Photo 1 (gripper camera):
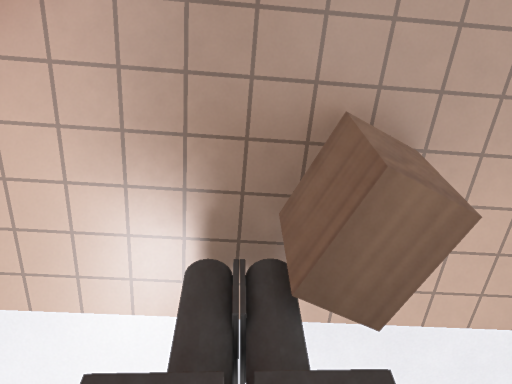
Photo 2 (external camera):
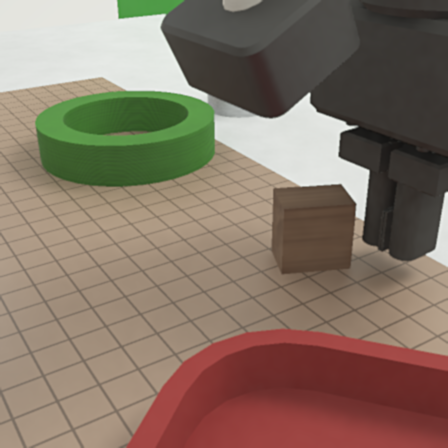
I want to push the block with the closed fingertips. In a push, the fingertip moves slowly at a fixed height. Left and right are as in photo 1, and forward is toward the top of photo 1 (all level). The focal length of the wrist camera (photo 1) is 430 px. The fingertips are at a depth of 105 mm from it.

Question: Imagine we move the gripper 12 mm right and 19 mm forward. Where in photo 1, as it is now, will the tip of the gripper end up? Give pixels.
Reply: (290, 229)

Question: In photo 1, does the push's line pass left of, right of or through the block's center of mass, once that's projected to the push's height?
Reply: Left of it

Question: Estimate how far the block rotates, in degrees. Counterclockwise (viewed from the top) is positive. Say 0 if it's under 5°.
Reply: -24
